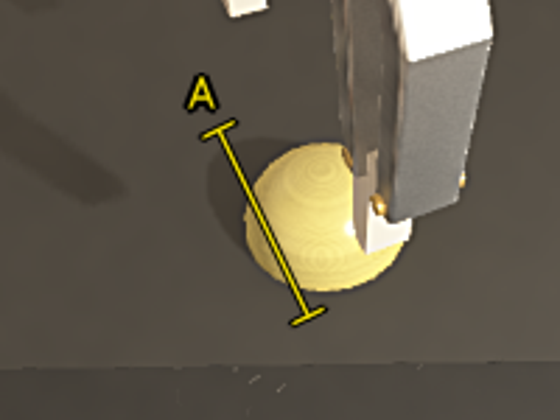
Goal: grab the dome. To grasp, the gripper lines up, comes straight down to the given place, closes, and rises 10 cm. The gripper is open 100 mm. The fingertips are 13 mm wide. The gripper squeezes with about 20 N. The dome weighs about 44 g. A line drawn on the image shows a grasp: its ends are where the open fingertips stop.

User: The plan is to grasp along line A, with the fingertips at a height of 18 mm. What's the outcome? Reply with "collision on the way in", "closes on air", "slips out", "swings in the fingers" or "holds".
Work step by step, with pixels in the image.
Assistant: Open fingertips: (218, 129) and (308, 316)
Way in: clear.
The fingers overlap it by 8 mm from their tips.
They meet a corner or a slope.
That's too steep for friction to hold.
Answer: slips out
